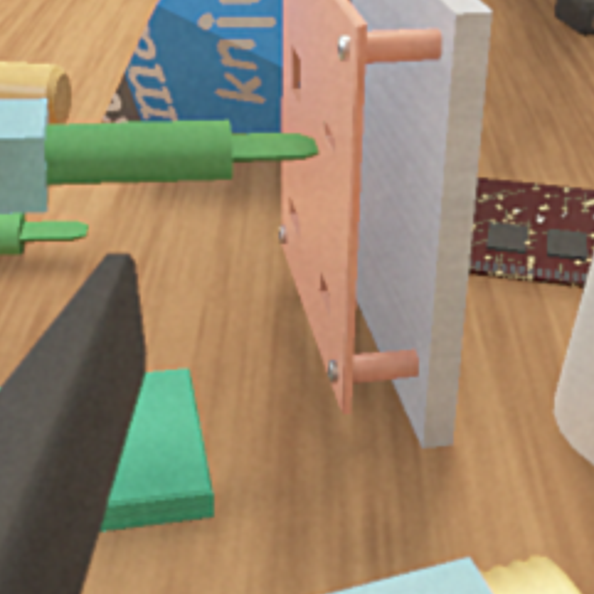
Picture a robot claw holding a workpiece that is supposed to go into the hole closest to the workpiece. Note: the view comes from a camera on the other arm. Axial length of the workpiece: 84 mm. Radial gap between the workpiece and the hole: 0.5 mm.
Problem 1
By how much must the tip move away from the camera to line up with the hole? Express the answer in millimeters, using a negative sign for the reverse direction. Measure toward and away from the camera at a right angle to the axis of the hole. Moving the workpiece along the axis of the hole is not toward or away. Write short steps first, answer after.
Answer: Tip at [316, 147], hole at [329, 137]
Gap along the axis ≈ 3.0 mm
Pushed straight in, it lands at [334, 146]
Its miss has a component of 4.3 px toward the camera
Scale that way ≈ 1.2 px/mm
Offset = 4.3 / 1.2 = 3.6 mm
Answer: +3.6

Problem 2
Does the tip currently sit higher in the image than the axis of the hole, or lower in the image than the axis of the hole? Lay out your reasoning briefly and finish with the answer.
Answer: Tip at [316, 147], hole at [329, 137]
Gap along the axis ≈ 3.0 mm
Pushed straight in, it lands at [334, 146]
Its miss has a component of 8.8 px down in the image
Scale that way ≈ 5.87 px/mm
Offset = 8.8 / 5.87 = 1.5 mm
Answer: lower

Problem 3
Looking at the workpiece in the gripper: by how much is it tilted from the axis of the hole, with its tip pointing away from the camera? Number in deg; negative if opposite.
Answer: -1

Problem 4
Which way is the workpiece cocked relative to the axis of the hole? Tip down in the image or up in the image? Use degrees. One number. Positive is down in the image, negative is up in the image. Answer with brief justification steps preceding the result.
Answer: Tip at [316, 147]
30 mm back along its center line: [136, 152]
If it were straight, that would be at [137, 158]
The difference has a component of 6.3 px up in the image
At about 6.11 px/mm, that's 6.3 / 6.11 = 1.0 mm
Its tail end leans asin(1.0 / 30) = 2° that way, so its tip points down in the image
Answer: +2

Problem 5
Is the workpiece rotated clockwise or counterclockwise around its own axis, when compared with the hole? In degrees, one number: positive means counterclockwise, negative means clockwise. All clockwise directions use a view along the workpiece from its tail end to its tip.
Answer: -3
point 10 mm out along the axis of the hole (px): [272, 141]
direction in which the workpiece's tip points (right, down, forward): [0.99, -0.03, 0.16]
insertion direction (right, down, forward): [0.98, -0.07, 0.18]
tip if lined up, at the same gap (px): [312, 138]
